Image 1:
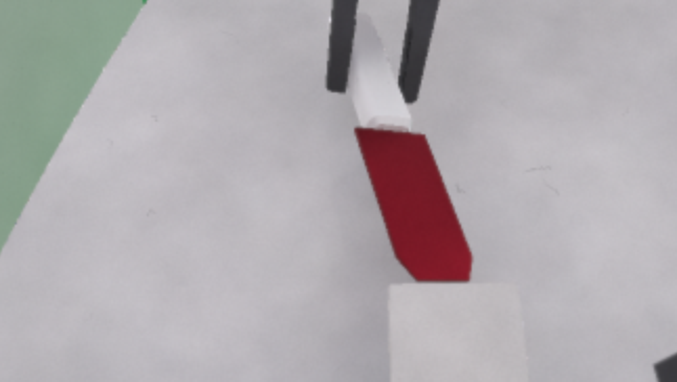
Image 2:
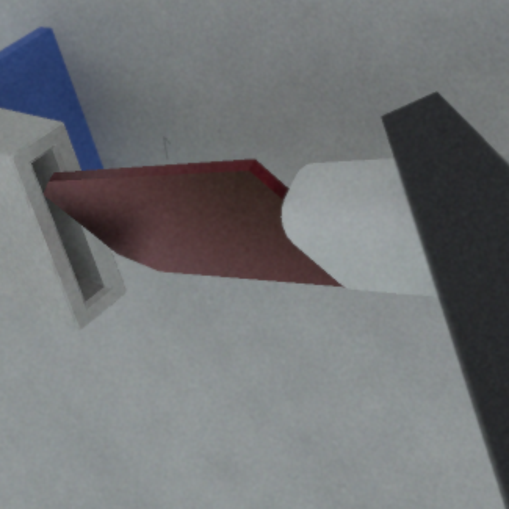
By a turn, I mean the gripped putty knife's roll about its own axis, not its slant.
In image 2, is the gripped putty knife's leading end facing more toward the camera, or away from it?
Away
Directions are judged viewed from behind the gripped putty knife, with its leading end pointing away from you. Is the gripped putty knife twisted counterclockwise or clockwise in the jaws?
Counterclockwise
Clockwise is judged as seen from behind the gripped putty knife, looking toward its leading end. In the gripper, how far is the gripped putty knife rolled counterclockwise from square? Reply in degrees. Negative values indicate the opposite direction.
10
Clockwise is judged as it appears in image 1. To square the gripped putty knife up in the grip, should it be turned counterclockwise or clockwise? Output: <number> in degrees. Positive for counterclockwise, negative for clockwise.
10
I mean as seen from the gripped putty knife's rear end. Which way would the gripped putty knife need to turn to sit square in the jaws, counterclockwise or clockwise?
Clockwise
